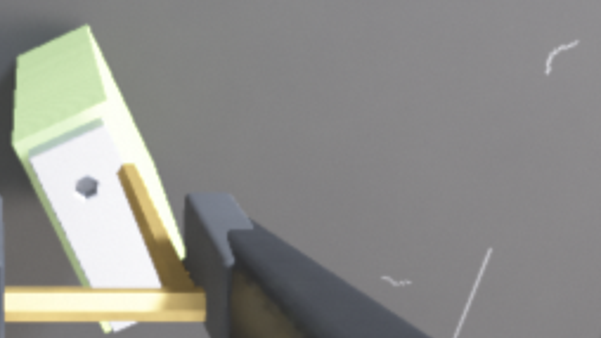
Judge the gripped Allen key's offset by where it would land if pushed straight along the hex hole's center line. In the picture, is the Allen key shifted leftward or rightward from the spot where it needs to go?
It's shifted rightward.

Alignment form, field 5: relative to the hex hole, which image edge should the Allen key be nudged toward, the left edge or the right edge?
Left edge

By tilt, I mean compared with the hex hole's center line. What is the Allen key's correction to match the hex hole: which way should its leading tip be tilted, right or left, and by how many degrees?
Right, 2.1 degrees

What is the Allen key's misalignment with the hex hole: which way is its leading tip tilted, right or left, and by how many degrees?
Left, 2.1 degrees

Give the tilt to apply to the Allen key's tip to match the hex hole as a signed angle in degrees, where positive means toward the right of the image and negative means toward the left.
+2.1°

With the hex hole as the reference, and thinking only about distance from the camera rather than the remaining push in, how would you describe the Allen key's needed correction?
Further from the camera

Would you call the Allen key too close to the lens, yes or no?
Yes

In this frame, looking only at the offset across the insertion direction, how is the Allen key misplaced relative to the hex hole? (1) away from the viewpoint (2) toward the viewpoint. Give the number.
2
